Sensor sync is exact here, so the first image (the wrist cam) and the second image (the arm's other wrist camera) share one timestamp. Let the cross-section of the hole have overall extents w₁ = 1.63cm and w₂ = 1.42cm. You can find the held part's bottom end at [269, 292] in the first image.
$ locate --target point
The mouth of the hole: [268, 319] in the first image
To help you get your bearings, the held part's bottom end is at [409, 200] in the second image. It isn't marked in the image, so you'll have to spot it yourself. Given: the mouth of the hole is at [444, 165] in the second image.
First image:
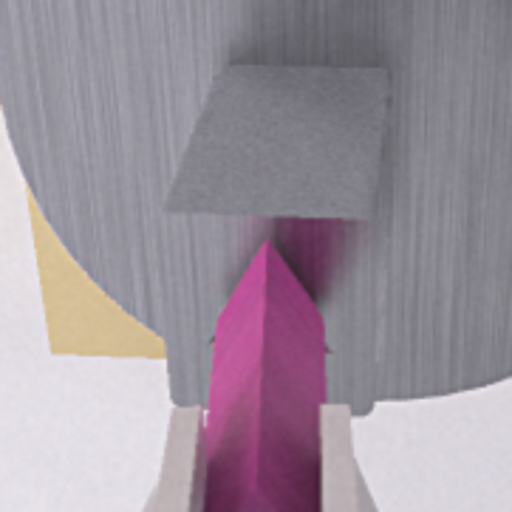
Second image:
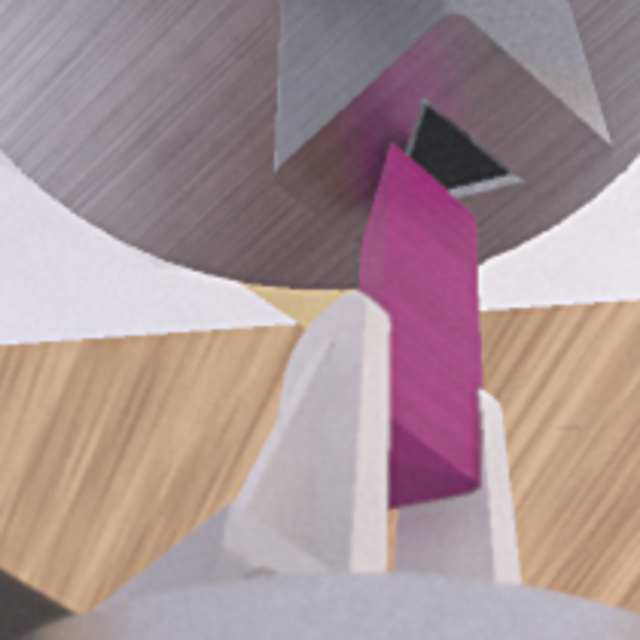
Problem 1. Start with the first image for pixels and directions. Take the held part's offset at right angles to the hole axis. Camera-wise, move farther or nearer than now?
Farther
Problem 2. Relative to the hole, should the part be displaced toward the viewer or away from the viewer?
Away from the viewer
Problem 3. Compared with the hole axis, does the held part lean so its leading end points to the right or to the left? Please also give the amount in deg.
6° left
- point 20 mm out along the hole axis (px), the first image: [250, 399]
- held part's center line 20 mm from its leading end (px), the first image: [266, 373]
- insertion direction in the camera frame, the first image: [0.08, -0.54, 0.84]
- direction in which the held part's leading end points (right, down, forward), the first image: [-0.02, -0.55, 0.84]
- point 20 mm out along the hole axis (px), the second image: [456, 257]
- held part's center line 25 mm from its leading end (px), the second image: [406, 310]
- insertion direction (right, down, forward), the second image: [-0.09, -0.61, 0.79]
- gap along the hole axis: 2 mm
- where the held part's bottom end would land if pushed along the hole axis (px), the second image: [409, 190]
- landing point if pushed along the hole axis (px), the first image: [271, 284]
